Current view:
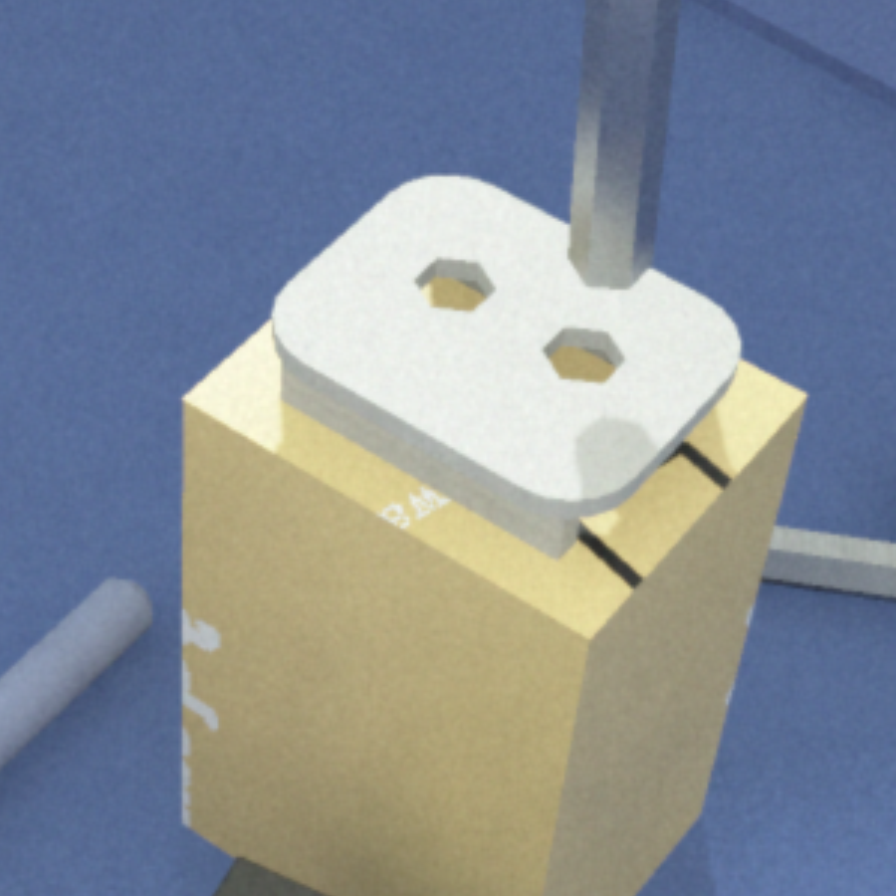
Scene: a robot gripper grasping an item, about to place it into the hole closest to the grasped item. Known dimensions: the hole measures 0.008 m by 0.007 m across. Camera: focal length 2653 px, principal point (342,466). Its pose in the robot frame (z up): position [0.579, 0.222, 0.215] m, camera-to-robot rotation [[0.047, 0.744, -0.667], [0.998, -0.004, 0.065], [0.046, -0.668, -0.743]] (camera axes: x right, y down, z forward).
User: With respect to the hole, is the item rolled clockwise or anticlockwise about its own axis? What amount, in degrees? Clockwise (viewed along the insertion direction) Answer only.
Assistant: 0°
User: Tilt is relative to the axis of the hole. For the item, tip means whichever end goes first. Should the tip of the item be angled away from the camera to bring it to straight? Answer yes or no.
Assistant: no
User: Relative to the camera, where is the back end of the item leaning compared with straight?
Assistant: Toward the camera
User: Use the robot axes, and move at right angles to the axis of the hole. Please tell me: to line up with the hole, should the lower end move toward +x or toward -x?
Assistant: +x
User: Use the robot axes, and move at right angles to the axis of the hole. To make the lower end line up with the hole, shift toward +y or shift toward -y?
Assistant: -y
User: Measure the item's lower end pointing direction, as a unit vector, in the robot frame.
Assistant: [-0.07, 0.07, -0.99]
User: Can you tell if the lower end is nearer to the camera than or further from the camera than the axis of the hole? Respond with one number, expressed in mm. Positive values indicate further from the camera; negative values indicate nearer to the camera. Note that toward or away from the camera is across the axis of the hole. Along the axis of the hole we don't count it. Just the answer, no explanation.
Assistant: 3.2
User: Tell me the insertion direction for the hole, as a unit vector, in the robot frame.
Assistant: [0.00, 0.00, -1.00]
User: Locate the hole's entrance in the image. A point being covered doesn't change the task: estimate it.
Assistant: (584,354)
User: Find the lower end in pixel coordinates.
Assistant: (609,264)
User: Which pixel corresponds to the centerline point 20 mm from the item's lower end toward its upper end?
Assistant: (623,108)
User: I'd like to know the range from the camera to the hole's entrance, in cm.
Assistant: 25.0 cm
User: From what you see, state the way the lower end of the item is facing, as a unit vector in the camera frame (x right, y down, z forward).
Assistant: [0.02, 0.61, 0.79]
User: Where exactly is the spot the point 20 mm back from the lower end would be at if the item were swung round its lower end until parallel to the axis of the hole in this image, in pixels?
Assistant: (637,96)
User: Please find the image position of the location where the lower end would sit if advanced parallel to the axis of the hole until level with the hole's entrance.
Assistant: (598,332)
